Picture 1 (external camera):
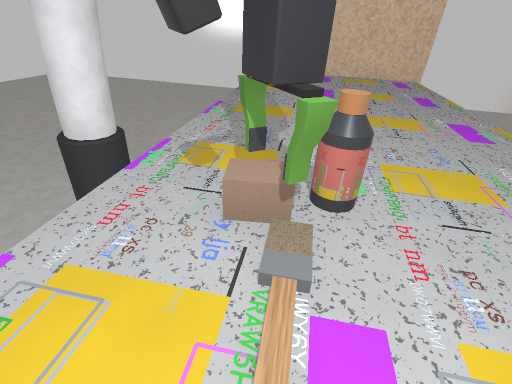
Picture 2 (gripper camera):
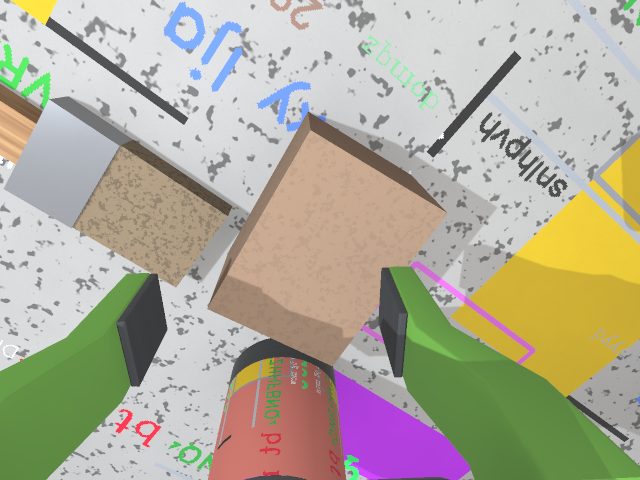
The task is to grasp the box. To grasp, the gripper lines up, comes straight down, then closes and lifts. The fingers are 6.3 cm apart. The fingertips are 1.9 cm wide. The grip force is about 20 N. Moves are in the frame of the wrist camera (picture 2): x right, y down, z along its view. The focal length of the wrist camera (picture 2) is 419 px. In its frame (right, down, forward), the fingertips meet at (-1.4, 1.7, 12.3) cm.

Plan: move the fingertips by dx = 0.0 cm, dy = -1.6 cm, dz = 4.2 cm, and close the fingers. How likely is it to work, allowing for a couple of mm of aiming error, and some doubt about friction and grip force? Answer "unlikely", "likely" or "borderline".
unlikely
